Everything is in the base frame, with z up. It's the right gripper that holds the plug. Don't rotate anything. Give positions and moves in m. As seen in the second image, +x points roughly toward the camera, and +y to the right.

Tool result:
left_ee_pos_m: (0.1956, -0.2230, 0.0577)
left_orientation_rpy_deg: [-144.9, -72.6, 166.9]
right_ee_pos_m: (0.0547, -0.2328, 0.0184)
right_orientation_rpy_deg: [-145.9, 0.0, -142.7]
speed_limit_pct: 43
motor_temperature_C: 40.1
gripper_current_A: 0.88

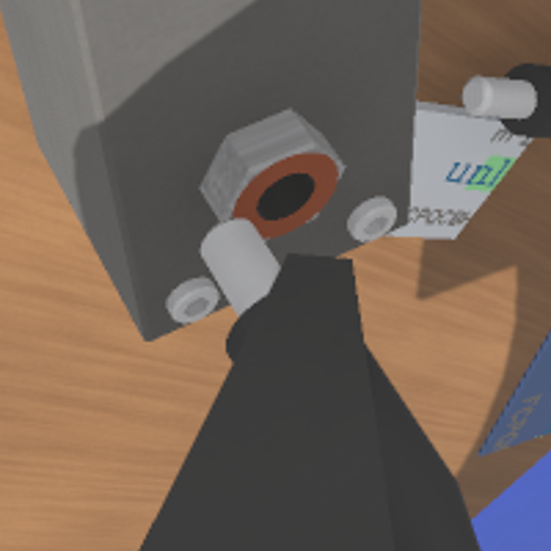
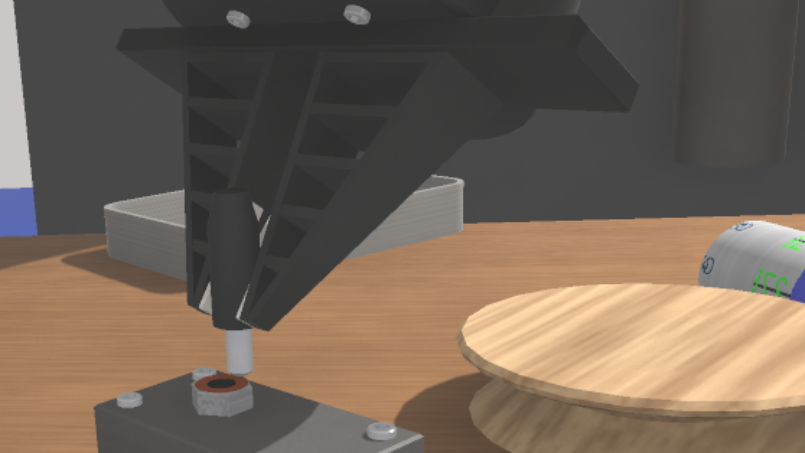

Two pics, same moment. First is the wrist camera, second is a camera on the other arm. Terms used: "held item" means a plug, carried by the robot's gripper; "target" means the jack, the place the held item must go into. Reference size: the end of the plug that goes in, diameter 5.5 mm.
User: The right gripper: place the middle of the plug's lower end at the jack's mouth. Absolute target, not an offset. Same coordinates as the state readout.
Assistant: (0.0598, -0.2371, 0.0183)
